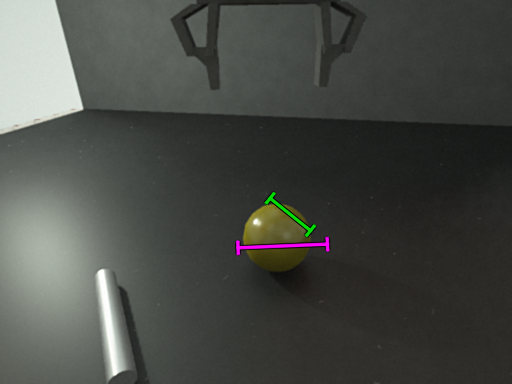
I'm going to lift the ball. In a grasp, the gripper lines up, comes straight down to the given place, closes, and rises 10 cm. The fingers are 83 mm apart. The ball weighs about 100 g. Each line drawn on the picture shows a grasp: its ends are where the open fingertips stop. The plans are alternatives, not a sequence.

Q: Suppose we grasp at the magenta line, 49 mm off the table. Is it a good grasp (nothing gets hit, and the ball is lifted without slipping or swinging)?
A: No

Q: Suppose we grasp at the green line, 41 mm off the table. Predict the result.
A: A finger hits the ball on the way in.
